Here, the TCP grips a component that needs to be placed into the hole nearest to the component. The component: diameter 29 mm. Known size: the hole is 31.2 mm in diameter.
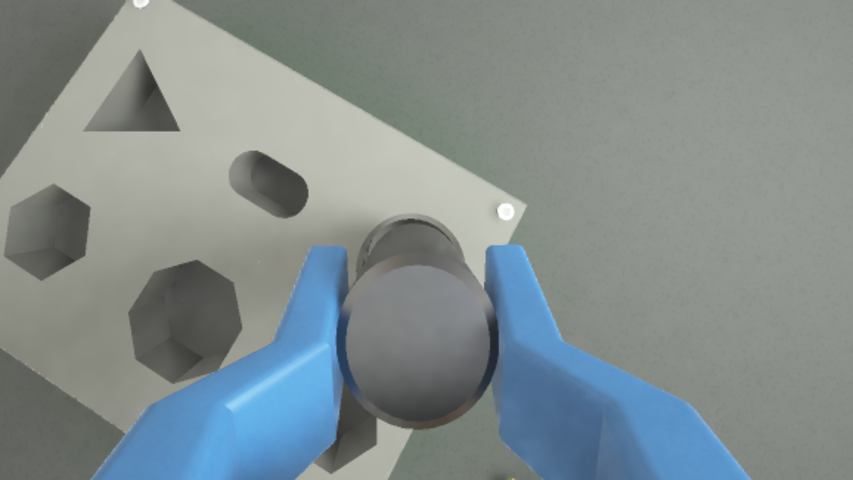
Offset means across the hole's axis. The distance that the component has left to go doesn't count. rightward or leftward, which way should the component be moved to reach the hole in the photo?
leftward
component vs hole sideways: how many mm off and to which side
1 mm, right
